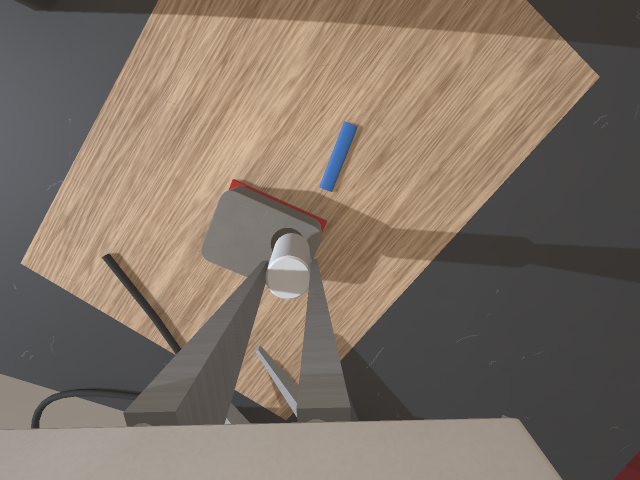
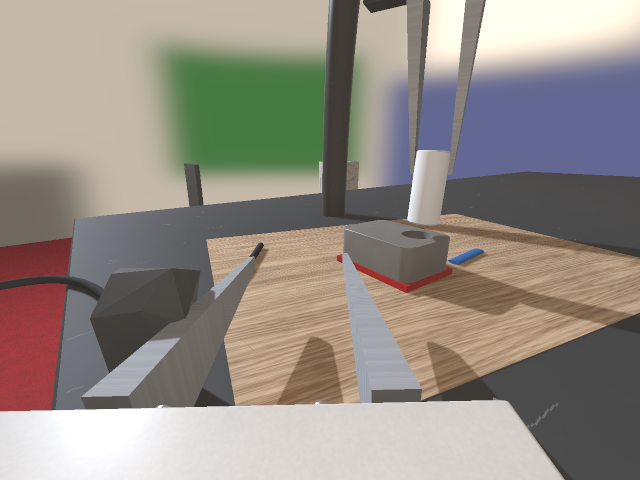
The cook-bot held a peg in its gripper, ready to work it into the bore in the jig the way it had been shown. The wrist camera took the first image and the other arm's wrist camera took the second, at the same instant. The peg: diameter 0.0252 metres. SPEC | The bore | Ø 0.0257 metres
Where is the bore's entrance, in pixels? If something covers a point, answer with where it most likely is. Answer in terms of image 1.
[287, 244]

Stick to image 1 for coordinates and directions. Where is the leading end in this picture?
[291, 250]

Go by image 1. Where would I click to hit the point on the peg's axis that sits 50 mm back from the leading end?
[289, 273]

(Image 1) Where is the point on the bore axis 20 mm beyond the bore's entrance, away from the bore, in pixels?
[285, 252]

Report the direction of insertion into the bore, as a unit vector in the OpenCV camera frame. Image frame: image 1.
[0.00, -0.29, 0.96]

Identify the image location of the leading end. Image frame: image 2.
[422, 222]

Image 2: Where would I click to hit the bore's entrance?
[417, 234]

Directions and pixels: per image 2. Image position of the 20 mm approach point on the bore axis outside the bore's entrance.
[419, 211]

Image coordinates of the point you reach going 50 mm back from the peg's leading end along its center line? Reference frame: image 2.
[432, 160]

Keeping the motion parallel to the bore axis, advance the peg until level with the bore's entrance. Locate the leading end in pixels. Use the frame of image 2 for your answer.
[421, 235]

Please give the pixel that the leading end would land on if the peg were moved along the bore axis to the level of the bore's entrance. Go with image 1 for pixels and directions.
[292, 245]

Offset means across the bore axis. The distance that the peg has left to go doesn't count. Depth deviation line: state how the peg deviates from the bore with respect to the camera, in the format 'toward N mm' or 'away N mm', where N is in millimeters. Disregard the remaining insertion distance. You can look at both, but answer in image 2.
toward 1.5 mm

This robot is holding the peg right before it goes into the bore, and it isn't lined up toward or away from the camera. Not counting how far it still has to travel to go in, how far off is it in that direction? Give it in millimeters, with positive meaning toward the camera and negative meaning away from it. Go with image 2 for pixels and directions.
+1.5 mm

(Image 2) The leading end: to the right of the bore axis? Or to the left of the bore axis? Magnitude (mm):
right, 3.5 mm

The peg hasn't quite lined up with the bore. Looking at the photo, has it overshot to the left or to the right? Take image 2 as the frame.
It has overshot to the right.

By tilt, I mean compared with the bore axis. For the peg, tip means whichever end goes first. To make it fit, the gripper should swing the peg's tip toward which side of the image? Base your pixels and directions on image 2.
Right

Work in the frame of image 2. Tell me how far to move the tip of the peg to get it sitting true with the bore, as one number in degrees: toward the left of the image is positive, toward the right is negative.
-2°
